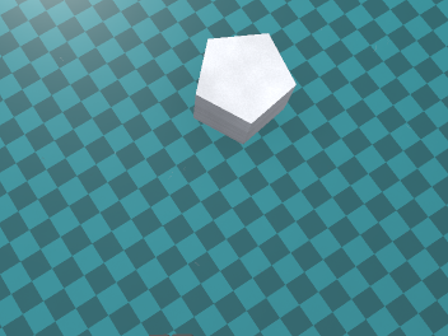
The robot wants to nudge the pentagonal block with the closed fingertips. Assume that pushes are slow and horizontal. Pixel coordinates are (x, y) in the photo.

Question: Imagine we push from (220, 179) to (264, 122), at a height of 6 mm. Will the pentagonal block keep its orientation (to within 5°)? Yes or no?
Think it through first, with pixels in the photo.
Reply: In the photo, it goes mostly up.
The center of mass is at (240, 87). Projected to the push's height, it's at (237, 95).
The push's line passes right of the center of mass.
Pushing up, right of the center of mass, turns it counterclockwise.
Answer: No
